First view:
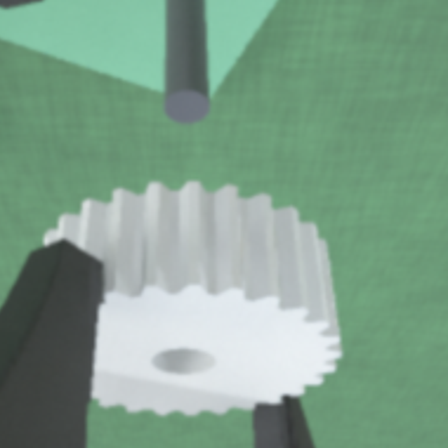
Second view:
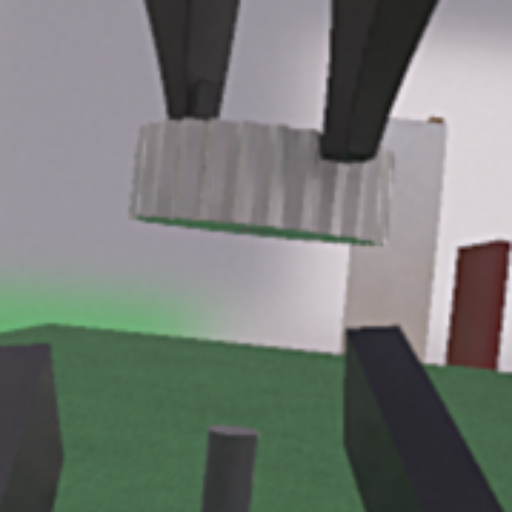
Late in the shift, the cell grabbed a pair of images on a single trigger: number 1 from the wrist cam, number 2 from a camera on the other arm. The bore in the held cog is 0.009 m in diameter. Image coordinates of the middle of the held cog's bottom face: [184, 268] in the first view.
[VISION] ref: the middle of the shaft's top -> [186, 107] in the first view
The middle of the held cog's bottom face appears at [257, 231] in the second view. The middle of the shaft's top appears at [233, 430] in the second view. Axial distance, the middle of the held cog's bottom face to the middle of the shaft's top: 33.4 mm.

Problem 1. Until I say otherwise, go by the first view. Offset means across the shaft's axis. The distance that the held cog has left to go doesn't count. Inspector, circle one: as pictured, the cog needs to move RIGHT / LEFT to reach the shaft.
Right
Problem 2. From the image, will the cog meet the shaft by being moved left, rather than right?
No
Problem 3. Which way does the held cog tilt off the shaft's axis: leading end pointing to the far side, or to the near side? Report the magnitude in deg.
1 deg to the near side
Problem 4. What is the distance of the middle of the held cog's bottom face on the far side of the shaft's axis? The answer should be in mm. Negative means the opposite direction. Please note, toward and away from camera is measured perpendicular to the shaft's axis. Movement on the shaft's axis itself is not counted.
0.5
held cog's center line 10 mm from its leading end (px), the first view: [183, 329]
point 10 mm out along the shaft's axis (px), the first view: [187, 149]
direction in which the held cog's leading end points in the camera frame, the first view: [0.00, -0.80, 0.61]
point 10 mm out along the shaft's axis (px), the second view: [239, 371]
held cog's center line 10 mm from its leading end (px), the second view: [263, 171]
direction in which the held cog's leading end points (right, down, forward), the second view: [-0.10, 0.99, 0.10]
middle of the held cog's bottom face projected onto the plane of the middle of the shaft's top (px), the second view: [237, 430]
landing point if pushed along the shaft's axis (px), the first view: [183, 109]
